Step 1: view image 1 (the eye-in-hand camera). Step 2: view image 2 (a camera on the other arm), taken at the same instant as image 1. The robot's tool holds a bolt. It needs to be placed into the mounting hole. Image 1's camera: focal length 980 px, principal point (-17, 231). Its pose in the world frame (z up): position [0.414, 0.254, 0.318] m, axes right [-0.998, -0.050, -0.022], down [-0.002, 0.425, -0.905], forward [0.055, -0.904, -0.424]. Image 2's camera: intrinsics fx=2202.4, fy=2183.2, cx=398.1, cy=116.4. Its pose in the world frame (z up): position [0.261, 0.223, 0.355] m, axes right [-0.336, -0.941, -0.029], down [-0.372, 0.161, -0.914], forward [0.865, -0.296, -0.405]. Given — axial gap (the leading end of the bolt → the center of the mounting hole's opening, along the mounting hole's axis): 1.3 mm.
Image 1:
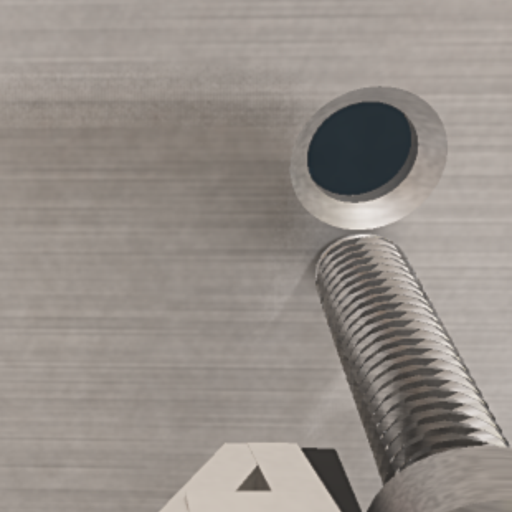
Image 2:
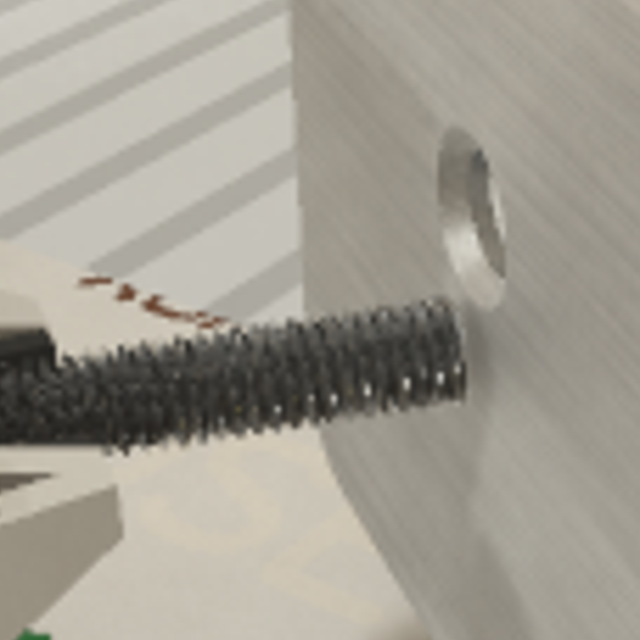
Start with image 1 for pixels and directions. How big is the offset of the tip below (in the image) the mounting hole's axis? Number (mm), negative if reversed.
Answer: 9.9

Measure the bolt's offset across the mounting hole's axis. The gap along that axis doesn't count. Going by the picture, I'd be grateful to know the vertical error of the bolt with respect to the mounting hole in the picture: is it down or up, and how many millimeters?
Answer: Down, 9.9 mm

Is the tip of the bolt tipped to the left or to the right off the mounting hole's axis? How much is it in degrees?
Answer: Right, 5°
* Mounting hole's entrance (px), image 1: (368, 160)
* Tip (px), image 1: (360, 272)
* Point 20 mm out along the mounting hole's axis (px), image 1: (460, 269)
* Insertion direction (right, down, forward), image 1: [0.05, -0.42, 0.90]
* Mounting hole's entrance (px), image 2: (470, 217)
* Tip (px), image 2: (456, 349)
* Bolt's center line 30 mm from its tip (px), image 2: (22, 415)
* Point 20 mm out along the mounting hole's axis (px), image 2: (185, 270)
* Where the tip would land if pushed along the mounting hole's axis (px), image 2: (474, 345)
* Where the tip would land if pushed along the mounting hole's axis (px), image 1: (355, 265)

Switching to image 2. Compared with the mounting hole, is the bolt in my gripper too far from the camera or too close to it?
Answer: It's too far from the camera.

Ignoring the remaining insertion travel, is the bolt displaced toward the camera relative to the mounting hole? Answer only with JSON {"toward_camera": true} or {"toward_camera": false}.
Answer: {"toward_camera": false}
